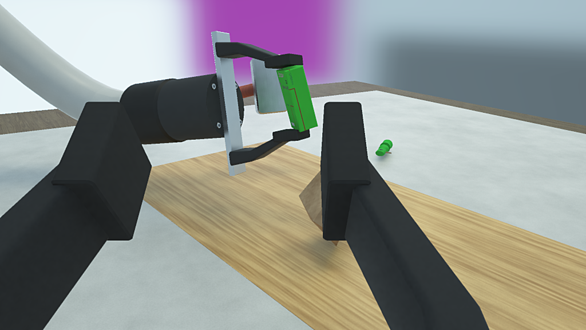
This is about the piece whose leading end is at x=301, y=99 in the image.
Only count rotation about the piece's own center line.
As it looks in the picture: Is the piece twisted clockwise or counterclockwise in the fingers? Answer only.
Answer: Counterclockwise
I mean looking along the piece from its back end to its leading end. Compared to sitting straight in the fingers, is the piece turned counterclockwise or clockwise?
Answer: Clockwise
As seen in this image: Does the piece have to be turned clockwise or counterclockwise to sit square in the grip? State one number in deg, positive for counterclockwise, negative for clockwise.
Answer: -11
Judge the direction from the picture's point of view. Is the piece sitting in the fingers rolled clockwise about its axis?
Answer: No
